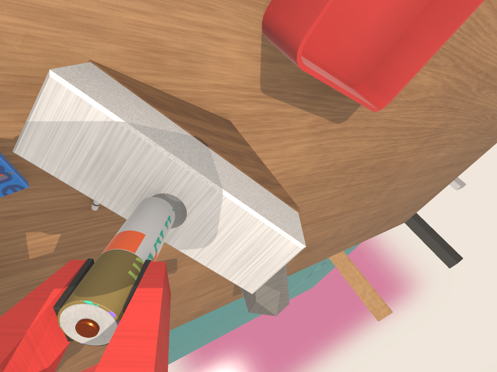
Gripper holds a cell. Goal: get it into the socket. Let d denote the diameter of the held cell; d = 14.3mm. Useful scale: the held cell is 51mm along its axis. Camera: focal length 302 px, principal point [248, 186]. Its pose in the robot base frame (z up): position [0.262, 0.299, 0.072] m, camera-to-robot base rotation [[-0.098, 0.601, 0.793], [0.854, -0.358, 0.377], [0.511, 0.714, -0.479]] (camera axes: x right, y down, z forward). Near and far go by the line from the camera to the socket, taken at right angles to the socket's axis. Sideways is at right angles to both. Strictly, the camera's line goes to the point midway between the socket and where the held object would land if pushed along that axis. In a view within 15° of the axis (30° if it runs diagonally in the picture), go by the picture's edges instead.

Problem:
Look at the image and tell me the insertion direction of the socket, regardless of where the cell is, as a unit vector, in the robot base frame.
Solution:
[0.43, 0.52, -0.74]

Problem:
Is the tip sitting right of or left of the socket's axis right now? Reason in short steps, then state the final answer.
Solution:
Tip at [156, 213], socket at [166, 211]
Gap along the axis ≈ 1.7 mm
Pushed straight in, it lands at [157, 211]
Its miss has a component of 7.9 px left
Scale that way ≈ 2.71 px/mm
Offset = 7.9 / 2.71 = 2.9 mm
So: left

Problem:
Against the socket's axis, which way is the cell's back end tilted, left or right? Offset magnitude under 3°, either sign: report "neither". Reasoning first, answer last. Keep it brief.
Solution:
Tip at [156, 213]
50 mm back along its center line: [88, 325]
If it were straight, that would be at [91, 332]
The difference has a component of 4.7 px left
At about 4.63 px/mm, that's 4.7 / 4.63 = 1.0 mm
Its back end leans asin(1.0 / 50) = 1° that way, so its tip points right
So: neither

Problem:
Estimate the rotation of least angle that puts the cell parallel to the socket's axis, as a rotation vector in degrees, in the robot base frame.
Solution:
[0, 2, 1]

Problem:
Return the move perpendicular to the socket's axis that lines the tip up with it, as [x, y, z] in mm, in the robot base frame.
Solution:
[-0.2, 2.8, 1.8]

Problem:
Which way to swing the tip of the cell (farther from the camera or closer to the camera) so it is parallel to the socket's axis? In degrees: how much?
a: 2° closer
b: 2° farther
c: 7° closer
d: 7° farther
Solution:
a

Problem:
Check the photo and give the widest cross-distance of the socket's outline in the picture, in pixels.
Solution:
42 px

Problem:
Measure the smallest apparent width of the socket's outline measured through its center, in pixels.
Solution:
34 px

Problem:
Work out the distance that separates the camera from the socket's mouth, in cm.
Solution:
11.9 cm

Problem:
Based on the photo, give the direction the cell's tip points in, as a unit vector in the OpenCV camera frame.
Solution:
[0.02, -0.42, 0.91]
